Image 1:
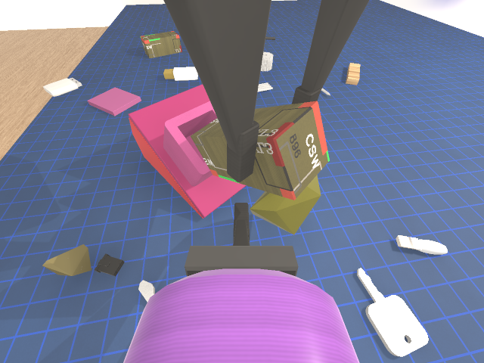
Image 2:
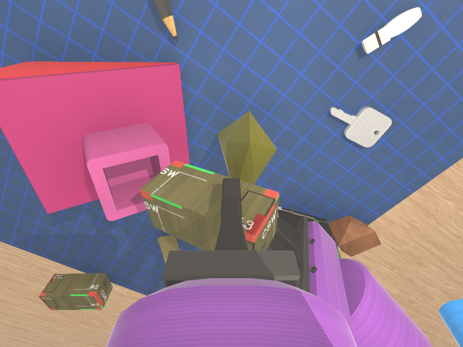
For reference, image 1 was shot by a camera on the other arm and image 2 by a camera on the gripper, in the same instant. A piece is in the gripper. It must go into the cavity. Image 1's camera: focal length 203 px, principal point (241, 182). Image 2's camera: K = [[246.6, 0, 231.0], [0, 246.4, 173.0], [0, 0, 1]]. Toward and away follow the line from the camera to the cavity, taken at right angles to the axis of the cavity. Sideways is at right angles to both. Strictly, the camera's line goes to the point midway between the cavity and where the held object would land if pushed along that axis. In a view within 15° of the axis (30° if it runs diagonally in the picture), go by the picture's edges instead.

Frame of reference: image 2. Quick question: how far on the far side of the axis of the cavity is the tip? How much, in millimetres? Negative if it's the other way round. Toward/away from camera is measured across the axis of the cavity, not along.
6

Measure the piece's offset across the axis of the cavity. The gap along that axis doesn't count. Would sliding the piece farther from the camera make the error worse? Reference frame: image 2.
Yes

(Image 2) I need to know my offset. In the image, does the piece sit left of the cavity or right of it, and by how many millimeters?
Right of it, 11 mm

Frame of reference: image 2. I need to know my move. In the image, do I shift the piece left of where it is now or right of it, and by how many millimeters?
Left of it, 11 mm

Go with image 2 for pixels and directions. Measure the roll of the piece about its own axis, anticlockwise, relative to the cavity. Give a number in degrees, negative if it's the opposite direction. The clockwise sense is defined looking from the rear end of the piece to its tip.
5

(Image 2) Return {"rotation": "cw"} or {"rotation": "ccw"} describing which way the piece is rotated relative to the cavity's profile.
{"rotation": "ccw"}

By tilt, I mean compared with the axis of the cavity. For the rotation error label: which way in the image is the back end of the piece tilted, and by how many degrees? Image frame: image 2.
Right, 29°

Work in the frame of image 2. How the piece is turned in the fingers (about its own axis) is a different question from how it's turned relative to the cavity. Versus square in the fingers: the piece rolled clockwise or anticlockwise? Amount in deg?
Anticlockwise, 7 degrees
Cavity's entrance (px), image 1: (208, 135)
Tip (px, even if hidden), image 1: (218, 144)
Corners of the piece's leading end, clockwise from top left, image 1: (191, 136), (224, 114), (241, 150), (212, 173)
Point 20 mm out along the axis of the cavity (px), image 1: (215, 121)
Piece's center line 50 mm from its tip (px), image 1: (273, 148)
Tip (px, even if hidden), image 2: (163, 192)
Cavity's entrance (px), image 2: (137, 183)
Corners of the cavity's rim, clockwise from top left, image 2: (102, 168), (158, 154), (165, 195), (116, 210)
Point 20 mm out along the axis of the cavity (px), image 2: (145, 200)
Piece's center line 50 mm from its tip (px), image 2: (233, 220)
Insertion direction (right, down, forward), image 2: [-0.50, -0.47, 0.72]
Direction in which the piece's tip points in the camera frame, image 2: [-0.87, -0.26, 0.42]
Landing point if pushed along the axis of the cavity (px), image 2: (157, 182)
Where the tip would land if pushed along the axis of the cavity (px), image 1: (213, 151)

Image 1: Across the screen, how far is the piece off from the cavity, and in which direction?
9 mm to the right

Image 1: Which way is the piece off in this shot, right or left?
It's off to the right.

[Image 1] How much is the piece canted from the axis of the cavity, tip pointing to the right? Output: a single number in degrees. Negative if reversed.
-27

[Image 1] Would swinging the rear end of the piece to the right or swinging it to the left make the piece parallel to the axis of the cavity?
Left

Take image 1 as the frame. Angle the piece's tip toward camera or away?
toward

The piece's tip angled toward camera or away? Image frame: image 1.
away
